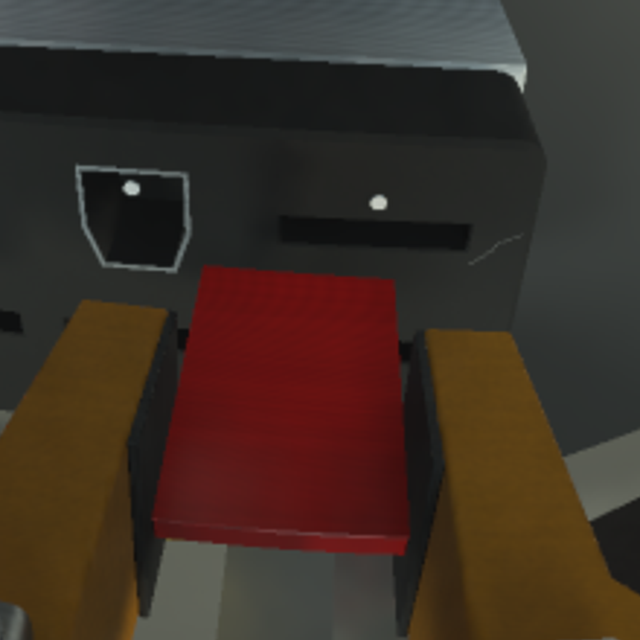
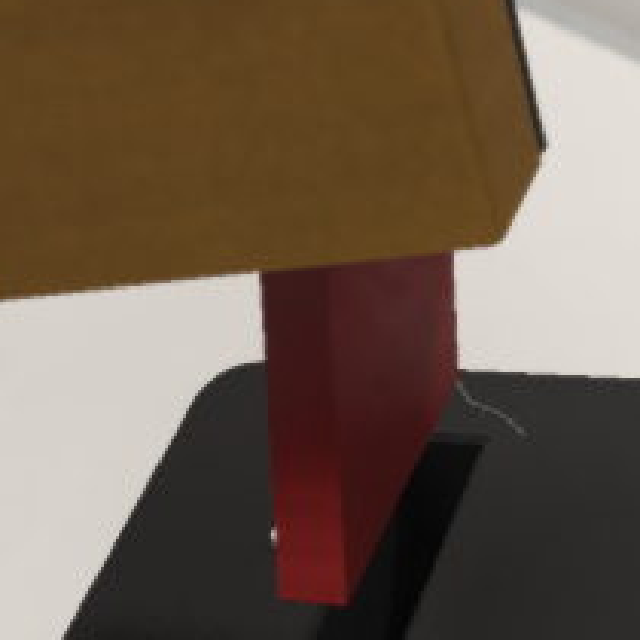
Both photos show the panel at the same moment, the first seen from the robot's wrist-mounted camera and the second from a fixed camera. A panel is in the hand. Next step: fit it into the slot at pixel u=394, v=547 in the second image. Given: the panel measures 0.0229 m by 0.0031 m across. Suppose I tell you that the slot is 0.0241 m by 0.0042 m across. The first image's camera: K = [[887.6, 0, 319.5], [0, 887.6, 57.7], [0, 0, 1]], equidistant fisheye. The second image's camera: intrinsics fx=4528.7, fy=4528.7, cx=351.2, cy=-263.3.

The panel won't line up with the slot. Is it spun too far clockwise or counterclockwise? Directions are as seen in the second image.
It's spun 2° too far clockwise.
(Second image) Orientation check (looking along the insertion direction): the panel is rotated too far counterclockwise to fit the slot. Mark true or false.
False
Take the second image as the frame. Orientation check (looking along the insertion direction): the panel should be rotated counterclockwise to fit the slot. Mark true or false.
True
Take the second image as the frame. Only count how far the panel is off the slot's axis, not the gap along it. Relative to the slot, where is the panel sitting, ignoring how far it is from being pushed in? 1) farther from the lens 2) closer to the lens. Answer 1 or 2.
2
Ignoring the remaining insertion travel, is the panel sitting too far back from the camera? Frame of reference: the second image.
No.
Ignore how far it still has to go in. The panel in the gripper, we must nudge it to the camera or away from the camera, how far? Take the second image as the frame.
Away from the camera, 9.5 mm.
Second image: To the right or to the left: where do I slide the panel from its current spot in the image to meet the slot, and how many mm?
To the right, 0.8 mm
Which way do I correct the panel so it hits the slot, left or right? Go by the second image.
right
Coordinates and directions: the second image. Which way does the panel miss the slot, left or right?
left
